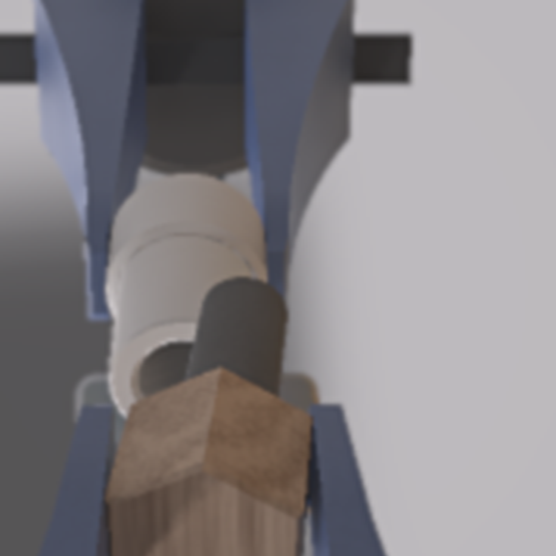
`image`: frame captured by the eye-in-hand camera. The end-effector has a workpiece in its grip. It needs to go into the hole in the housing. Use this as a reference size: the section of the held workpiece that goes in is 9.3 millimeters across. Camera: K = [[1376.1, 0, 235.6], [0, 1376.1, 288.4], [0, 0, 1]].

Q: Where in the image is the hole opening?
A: [185, 383]

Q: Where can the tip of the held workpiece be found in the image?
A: [245, 308]

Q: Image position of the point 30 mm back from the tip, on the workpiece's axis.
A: [212, 496]

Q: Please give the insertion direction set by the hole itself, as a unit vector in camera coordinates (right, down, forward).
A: [-0.02, -0.54, 0.84]

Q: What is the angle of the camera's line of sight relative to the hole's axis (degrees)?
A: 37°

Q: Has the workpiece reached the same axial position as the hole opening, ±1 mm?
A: no

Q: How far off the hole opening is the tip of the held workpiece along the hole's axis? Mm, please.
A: 4.1 mm

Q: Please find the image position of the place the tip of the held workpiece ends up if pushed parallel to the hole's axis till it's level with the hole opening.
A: [244, 287]

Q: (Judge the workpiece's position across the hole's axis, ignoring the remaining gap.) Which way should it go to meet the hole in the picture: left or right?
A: Left

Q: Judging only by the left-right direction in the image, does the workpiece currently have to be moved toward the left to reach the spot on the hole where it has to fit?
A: Yes

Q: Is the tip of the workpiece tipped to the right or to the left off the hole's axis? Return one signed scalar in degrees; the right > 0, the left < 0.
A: 7

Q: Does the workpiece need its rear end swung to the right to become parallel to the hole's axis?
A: yes

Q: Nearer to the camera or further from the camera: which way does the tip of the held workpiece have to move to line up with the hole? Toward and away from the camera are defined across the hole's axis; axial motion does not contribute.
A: further

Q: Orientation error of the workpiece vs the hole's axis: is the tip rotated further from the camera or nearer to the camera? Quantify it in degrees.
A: 0°
